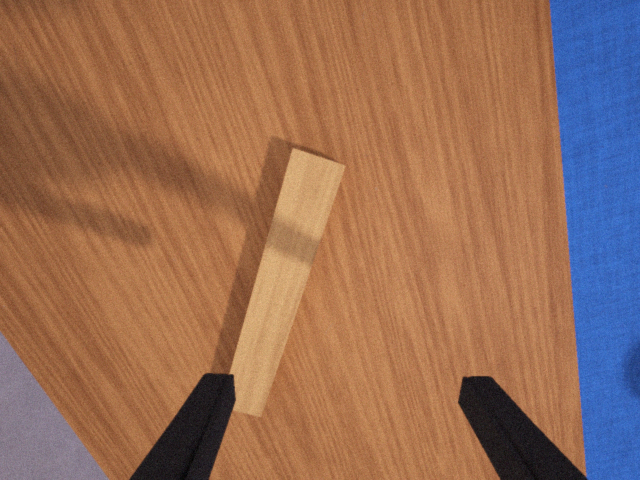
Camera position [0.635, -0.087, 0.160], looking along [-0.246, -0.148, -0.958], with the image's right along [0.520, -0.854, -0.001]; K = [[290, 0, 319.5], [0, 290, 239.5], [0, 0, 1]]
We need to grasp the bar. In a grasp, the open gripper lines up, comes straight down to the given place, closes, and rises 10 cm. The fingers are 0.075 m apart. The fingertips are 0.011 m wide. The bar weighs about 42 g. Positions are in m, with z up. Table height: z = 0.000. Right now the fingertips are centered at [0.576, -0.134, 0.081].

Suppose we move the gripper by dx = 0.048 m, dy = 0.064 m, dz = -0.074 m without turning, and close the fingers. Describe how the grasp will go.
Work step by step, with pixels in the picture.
Open fingertips: [204, 154] and [352, 156]
Their height above the table: 0.007 m
Way in: clear.
The fingers overlap it by 0.009 m from their tips.
Width at the pads: 0.027 m
Once gripped, the pads press on it about 5° from head-on.
Weight: about 42 g
Center of mass: [276, 295], 0.080 m horizontally from the middle of where it's gripped
The pads can hold that.
Answer: It's held firmly, and lifts cleanly.
